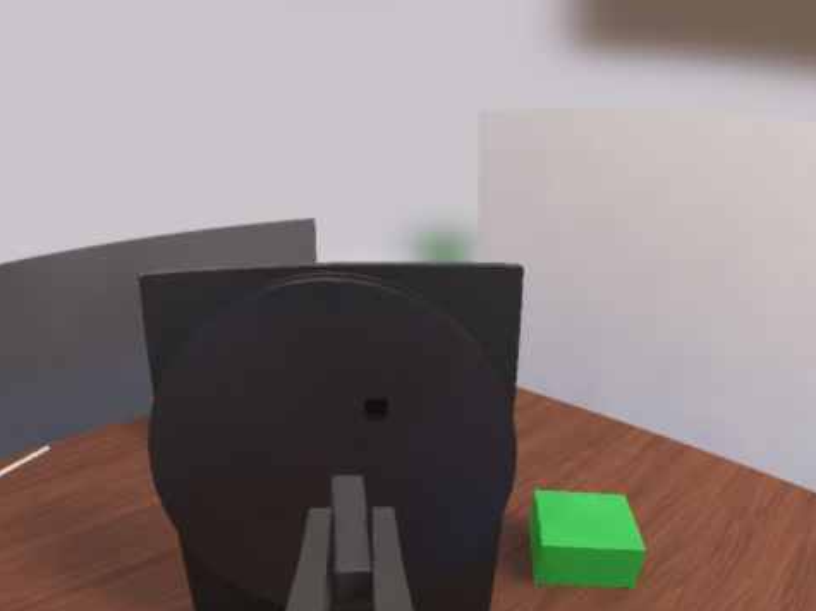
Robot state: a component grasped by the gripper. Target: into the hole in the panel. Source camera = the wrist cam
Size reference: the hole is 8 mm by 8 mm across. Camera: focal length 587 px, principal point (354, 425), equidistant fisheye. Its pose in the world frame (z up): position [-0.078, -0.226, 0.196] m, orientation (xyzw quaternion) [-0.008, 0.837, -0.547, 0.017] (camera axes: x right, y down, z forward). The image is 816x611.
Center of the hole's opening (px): (375, 409)
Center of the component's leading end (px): (347, 488)
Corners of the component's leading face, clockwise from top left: (330, 475), (362, 474), (363, 501), (331, 502)
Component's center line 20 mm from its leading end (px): (350, 534)
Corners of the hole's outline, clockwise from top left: (364, 399), (387, 398), (387, 420), (364, 420)
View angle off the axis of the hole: 22°
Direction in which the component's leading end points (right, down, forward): [-0.05, -0.41, 0.91]
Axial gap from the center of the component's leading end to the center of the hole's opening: 64.9 mm
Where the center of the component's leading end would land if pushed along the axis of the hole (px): (355, 394)
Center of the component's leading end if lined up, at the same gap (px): (376, 508)
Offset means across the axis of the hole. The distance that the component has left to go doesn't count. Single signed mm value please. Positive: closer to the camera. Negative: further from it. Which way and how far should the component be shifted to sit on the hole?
-5.3
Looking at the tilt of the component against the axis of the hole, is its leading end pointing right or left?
Left
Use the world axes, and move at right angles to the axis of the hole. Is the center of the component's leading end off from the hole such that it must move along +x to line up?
No
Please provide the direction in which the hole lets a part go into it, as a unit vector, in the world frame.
[0.00, -1.00, 0.00]
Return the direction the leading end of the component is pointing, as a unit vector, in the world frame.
[0.08, -1.00, 0.01]
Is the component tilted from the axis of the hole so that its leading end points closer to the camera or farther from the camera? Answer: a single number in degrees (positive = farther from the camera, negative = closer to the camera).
0
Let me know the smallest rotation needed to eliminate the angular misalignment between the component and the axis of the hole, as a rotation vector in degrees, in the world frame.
[0, 0, -4]
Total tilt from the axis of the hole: 4°
